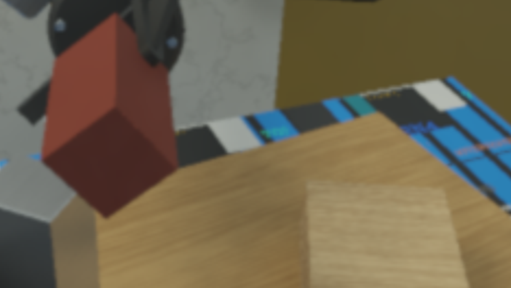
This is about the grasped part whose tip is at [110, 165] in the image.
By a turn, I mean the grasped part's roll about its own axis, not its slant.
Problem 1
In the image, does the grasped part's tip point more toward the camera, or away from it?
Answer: toward
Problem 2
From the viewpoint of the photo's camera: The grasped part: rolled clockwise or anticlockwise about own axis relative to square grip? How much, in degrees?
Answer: clockwise, 2.5 deg
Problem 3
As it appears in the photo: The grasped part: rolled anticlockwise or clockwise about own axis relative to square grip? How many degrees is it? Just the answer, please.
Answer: clockwise, 2.5 deg
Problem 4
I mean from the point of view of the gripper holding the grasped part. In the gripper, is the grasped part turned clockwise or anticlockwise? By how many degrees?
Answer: anticlockwise, 2.5 deg
